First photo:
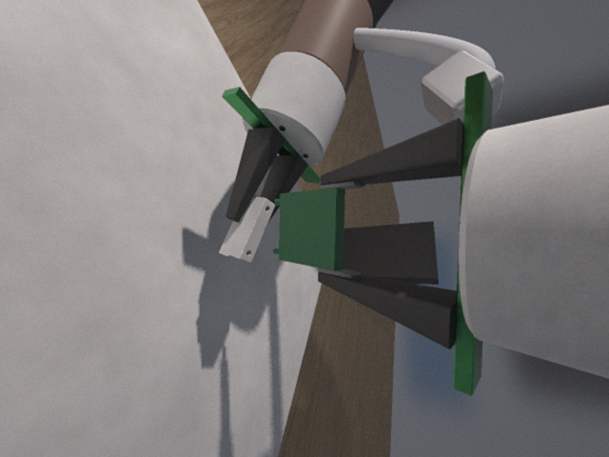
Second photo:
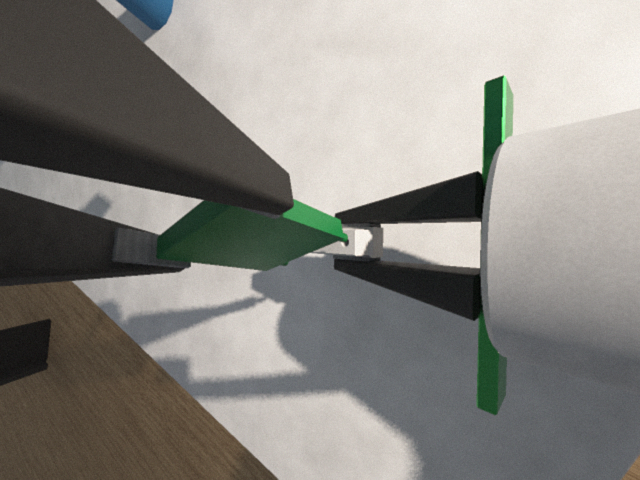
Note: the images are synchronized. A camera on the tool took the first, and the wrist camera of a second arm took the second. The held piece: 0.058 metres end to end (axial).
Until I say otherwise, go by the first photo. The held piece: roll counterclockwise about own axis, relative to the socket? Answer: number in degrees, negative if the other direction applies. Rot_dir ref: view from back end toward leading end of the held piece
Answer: 22

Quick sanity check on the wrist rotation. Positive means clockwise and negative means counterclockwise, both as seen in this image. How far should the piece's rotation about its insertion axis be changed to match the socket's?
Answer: 22°

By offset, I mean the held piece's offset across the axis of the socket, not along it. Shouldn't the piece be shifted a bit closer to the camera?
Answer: Yes

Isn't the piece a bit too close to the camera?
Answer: No

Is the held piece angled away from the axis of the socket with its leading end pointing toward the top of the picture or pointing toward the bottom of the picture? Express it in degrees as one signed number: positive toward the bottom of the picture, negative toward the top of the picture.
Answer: 7

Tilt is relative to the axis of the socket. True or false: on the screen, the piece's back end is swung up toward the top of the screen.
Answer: True

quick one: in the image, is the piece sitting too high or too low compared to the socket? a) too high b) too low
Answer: a

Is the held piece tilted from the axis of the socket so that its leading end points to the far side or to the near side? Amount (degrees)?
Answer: Far side, 9 deg

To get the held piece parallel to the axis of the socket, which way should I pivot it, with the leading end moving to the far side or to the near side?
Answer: Near side

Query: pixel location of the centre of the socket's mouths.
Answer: (258, 230)

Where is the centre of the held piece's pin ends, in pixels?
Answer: (275, 226)

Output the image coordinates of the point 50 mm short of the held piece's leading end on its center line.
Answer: (329, 228)

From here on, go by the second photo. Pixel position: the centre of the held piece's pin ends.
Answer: (313, 251)

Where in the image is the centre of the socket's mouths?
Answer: (317, 241)

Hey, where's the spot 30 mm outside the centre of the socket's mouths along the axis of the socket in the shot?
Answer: (269, 241)

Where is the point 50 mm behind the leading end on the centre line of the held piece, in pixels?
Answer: (214, 227)

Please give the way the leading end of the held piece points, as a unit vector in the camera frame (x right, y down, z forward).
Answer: [0.61, 0.18, 0.77]

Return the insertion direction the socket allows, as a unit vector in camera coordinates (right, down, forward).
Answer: [0.69, 0.00, 0.72]

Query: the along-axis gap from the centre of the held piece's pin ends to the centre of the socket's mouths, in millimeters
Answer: 10 mm

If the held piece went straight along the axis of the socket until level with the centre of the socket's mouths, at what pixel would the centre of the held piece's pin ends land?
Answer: (327, 250)

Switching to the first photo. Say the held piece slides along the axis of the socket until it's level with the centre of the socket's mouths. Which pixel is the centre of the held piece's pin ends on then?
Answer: (265, 224)

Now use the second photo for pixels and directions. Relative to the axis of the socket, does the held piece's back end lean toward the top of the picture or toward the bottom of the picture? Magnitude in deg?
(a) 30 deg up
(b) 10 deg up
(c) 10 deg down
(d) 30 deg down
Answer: b

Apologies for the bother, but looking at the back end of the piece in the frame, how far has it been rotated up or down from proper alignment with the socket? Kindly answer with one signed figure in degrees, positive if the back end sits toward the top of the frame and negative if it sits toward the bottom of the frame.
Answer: +10°

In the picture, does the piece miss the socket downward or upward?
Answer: It misses downward in the picture.
